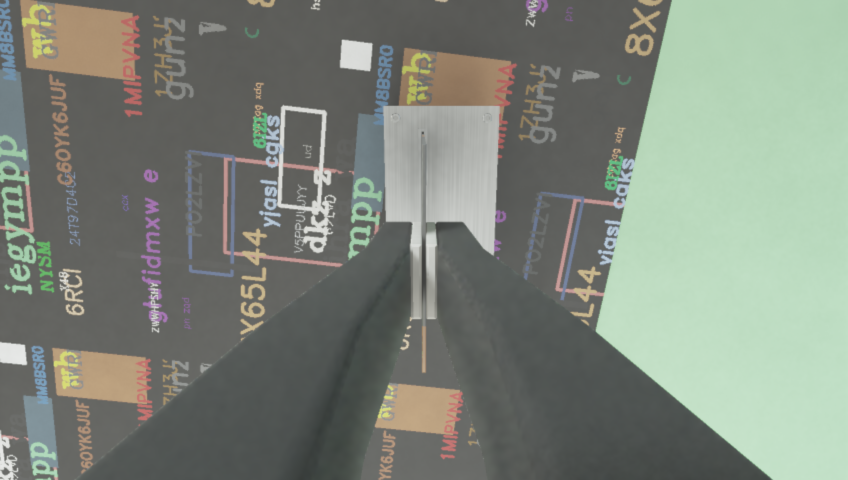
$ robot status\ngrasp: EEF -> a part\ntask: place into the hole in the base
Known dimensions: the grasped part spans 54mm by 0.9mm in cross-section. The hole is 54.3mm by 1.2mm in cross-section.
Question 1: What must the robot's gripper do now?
It's lined up and straight, so guide it straight in.

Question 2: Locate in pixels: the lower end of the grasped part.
[422, 201]

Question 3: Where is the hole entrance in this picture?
[422, 191]

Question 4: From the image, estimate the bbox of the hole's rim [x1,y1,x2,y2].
[421, 134, 424, 244]

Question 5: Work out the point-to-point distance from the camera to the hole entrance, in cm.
21.6 cm

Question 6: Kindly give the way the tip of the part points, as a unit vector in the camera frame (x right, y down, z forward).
[-0.01, -0.25, 0.97]

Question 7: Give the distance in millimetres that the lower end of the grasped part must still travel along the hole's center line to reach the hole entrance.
Can't tell exactly from nearly end-on: roughly 24 to 47 mm. A side view would help.

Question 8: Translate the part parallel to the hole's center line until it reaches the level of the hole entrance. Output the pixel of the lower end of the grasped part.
[422, 191]

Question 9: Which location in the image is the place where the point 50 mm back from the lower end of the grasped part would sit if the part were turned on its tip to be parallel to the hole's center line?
[423, 229]
